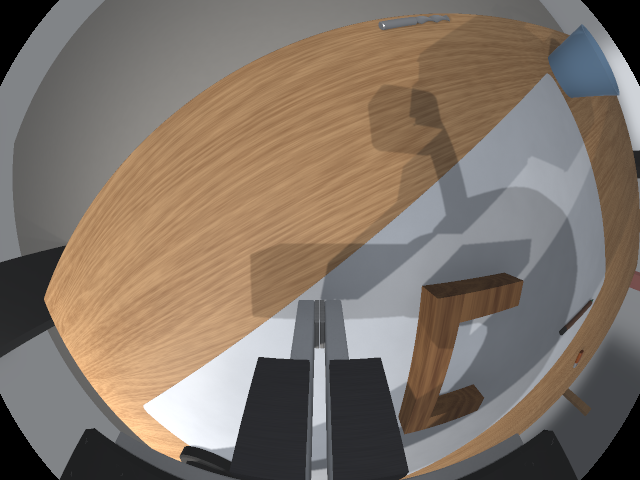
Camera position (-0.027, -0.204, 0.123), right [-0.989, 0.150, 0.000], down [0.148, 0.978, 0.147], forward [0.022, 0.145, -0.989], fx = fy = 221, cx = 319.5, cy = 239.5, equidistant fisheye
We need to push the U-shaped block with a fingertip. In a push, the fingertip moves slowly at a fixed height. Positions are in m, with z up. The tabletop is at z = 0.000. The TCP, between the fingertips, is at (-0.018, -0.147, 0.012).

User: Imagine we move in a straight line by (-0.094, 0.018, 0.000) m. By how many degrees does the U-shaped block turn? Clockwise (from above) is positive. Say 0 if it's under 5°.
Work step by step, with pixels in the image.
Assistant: The push goes from (319, 313) to (465, 308).
In the image, it goes mostly right.
The center of mass is at (447, 367).
The push's line passes above the center of mass.
Pushing right, above the center of mass, turns it clockwise.
Answer: 22

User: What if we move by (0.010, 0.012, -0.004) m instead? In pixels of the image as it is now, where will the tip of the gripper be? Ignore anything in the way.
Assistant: (306, 330)

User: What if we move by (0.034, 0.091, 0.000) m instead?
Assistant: (293, 414)
